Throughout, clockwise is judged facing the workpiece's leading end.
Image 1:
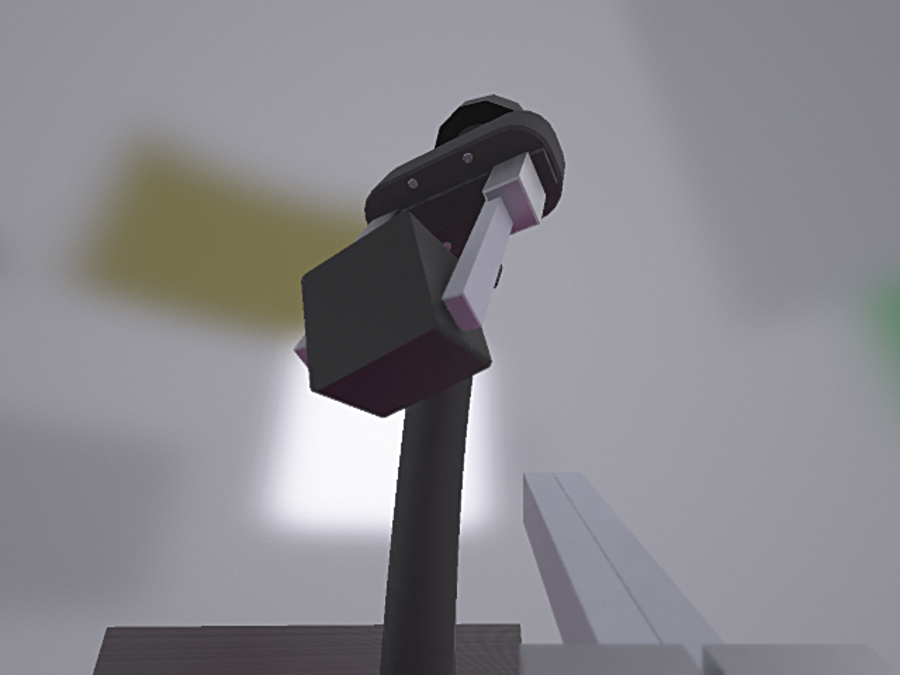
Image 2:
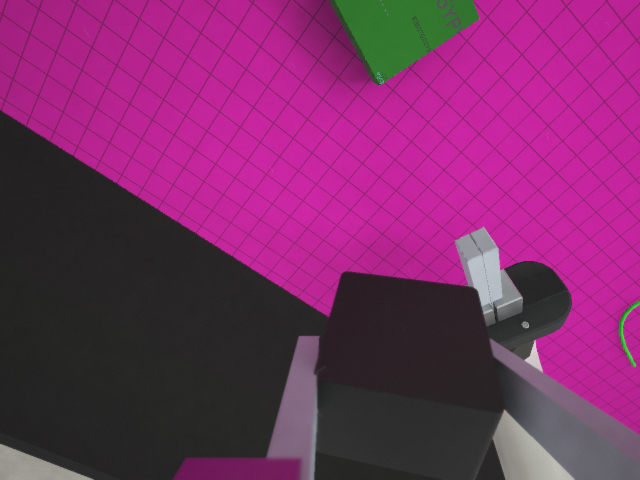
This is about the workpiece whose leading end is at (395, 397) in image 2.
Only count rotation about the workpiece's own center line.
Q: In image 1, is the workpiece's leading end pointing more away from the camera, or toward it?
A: toward

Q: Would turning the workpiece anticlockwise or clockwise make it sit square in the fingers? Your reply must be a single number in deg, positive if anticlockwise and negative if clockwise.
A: -11.7

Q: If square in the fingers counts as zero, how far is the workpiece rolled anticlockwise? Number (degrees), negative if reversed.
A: 11.7

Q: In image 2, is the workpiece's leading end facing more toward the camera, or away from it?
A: away
